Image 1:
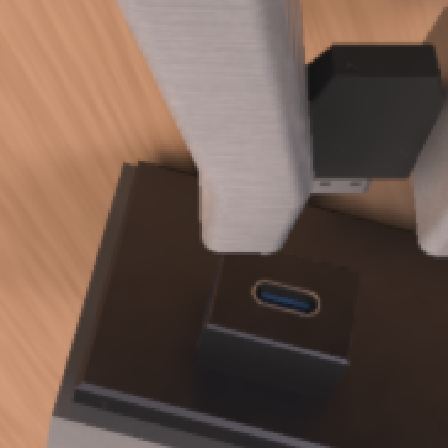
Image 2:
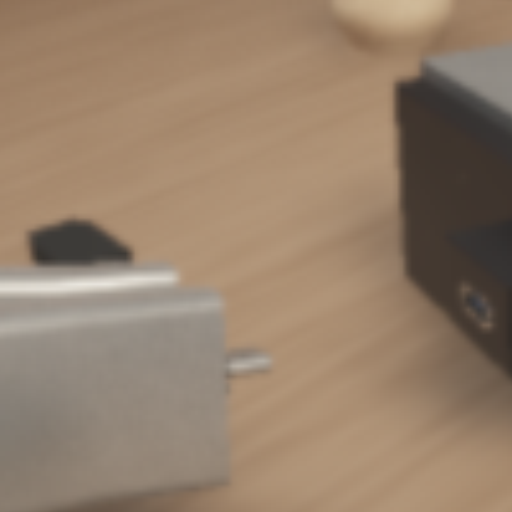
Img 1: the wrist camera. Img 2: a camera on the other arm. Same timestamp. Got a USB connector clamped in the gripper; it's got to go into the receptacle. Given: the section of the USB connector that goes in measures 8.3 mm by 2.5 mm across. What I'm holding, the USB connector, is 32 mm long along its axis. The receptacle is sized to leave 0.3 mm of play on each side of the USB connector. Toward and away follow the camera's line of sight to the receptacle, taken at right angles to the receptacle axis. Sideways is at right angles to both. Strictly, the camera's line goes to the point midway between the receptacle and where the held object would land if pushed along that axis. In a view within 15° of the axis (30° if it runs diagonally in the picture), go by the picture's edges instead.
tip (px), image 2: (262, 358)
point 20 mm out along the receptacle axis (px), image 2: (344, 339)
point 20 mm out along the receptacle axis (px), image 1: (314, 229)
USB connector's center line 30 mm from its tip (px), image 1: (380, 70)
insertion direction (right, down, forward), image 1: [-0.13, 0.57, 0.81]
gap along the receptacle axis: 31.7 mm
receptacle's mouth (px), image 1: (286, 298)
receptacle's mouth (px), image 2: (476, 306)
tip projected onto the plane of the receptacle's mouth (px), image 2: (475, 305)
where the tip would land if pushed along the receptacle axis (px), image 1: (288, 298)
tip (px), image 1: (335, 184)

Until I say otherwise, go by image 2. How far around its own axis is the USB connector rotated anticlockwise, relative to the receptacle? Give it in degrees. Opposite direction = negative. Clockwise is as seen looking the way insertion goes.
15
